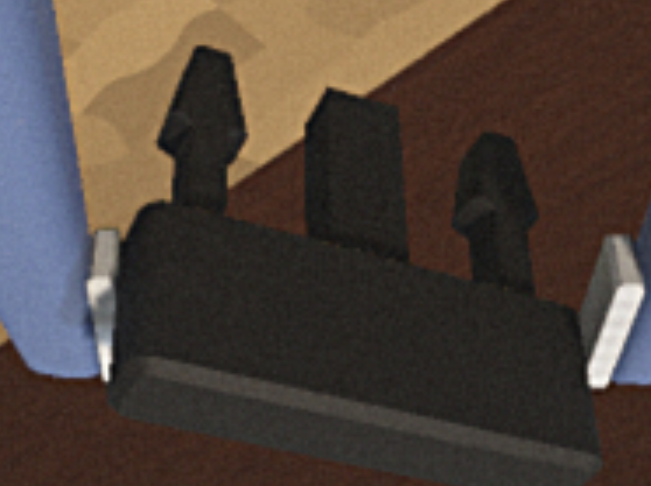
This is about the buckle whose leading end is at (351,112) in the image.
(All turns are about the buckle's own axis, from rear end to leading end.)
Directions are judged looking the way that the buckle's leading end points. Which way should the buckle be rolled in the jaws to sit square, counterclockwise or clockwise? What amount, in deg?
21° counterclockwise
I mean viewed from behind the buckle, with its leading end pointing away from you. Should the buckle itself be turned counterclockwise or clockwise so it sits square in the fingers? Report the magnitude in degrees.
21° counterclockwise
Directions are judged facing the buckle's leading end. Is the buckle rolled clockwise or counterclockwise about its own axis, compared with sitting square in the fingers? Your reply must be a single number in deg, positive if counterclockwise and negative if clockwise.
21
